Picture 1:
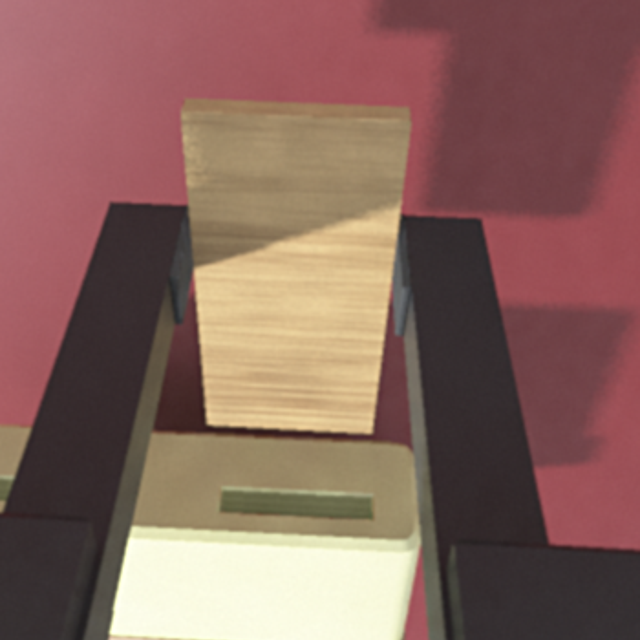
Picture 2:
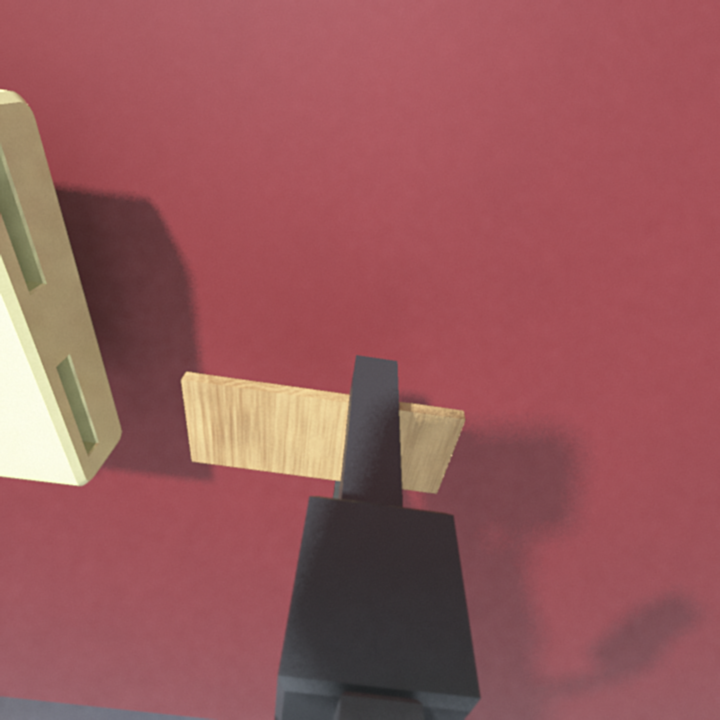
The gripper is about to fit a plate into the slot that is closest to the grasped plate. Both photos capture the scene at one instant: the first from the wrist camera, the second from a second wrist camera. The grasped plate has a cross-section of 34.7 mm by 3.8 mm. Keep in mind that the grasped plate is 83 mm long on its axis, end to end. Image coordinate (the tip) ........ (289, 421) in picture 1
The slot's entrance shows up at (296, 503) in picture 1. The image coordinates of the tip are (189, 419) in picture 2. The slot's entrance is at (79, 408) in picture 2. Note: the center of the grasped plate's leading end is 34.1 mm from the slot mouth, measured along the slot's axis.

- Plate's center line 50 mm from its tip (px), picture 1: (293, 258)
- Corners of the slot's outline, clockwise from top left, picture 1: (221, 488), (372, 495), (372, 518), (218, 511)
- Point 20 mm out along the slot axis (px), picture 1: (296, 457)
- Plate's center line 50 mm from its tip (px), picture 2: (347, 441)
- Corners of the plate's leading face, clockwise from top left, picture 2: (186, 371), (195, 452), (191, 461), (180, 379)
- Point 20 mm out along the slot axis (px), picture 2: (144, 417)
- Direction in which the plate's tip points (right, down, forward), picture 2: [-0.99, -0.14, -0.04]
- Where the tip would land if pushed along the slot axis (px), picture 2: (78, 405)
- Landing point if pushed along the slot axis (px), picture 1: (290, 503)

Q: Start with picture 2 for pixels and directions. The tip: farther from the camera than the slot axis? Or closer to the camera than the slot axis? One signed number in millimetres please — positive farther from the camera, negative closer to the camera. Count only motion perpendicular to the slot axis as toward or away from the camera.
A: -1

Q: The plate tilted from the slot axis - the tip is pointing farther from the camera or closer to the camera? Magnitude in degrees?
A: Closer, 1°

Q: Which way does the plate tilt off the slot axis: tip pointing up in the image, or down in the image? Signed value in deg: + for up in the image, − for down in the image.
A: +1

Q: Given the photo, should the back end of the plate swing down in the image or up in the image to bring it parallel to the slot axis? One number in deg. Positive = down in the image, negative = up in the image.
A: -1

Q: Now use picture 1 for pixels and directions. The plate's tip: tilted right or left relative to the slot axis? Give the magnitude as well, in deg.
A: Left, 1°
